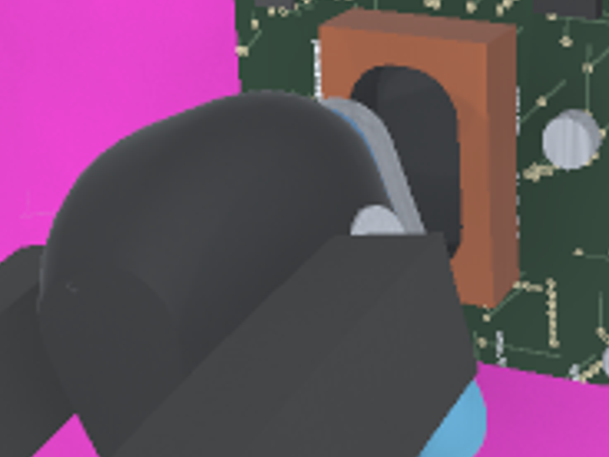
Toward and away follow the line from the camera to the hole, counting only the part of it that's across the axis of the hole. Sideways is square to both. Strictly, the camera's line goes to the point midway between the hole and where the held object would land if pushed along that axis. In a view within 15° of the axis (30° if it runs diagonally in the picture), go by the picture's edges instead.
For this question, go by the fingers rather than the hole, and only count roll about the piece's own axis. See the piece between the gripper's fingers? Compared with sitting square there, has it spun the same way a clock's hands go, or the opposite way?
It has spun the opposite way to a clock's hands, by 10°.
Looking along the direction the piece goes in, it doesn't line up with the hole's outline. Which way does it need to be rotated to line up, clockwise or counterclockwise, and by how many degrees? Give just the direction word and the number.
clockwise 21
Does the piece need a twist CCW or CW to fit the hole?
It needs a 21° twist CW.
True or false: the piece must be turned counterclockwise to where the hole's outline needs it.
False
